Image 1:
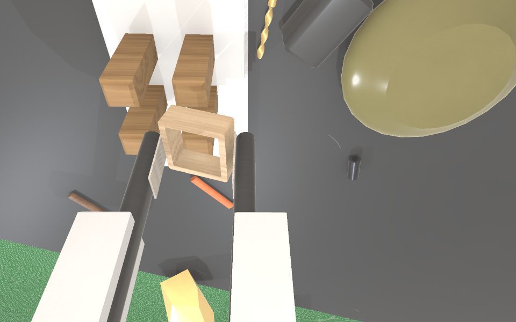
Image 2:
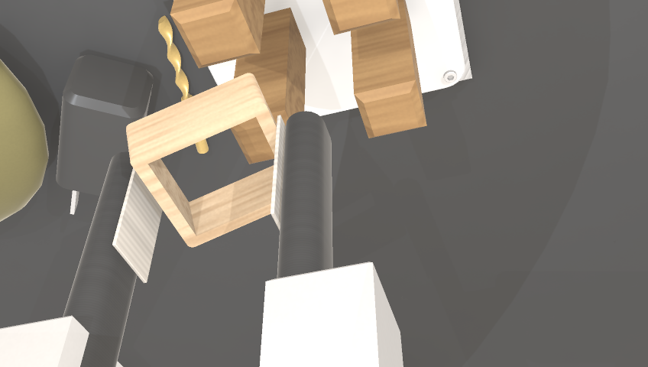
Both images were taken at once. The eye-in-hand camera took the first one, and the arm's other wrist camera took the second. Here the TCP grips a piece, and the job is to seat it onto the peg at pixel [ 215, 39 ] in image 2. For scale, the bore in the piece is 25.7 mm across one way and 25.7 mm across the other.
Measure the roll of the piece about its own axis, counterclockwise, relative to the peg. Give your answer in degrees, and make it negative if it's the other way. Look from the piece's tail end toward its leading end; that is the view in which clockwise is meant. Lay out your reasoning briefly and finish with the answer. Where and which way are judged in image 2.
Across its leading end, its midline runs from [155, 173] to [275, 121]
Matched to the peg, that would run from [155, 173] to [275, 121]
So it's rolled about 0°
Final answer: 0
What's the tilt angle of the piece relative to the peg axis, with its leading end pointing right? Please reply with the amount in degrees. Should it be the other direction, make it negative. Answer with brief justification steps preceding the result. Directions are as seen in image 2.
Leading end at [215, 147]
10 mm back along its center line: [222, 172]
If it were straight, that would be at [210, 176]
The difference has a component of 10.8 px right
At about 4.33 px/mm, that's 10.8 / 4.33 = 2.5 mm
Its tail end leans asin(2.5 / 10) = 14° that way, so its leading end points left
Final answer: -14
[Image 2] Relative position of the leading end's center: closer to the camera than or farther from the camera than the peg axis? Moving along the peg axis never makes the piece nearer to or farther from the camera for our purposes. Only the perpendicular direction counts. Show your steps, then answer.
Image 2: leading end at [215, 147], peg at [215, 39]
Image 1: leading end at [204, 135], peg at [197, 147]
Let g be the gap along the axis, d the offset away from image 2's camera, and s the offset to the right in image 2
s ≈ 4.1 mm
In image 2 it looks 25.4 mm out along the axis: 0.58 g + 0.81 d - 0.02 s = 25.4
In image 1 it looks -6.4 mm out along the axis: 0.7 g - 0.68 d - 0.22 s = -6.4
Solving: g = 13.4 mm, d = 21.9 mm
Final answer: farther
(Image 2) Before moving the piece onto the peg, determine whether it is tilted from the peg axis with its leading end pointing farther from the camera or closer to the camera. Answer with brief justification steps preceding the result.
Leading end at [215, 147]
10 mm back along its center line: [222, 172]
If it were straight, that would be at [210, 176]
The difference has a component of 4.6 px closer to the camera
At about 2.95 px/mm, that's 4.6 / 2.95 = 1.6 mm
Its tail end leans asin(1.6 / 10) = 9° that way, so its leading end points farther from the camera
Final answer: farther
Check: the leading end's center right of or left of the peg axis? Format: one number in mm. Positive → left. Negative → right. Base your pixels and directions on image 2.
-4.1
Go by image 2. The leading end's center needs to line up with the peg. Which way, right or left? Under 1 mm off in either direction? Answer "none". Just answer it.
left
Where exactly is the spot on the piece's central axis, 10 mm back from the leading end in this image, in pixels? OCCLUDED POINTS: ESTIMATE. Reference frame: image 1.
[196, 149]
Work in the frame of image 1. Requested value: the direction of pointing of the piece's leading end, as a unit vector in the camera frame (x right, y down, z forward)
[0.28, -0.69, 0.67]
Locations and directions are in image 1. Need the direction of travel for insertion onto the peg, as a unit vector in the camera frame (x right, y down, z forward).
[-0.01, -0.71, 0.70]
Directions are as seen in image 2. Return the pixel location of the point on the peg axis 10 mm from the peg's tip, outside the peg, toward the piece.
[210, 65]
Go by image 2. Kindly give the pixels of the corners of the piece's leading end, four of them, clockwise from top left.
[123, 125], [251, 70], [295, 165], [182, 214]
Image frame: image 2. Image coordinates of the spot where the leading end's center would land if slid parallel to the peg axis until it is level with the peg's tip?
[220, 111]
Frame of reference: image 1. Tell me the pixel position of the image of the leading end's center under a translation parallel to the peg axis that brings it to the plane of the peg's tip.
[207, 118]
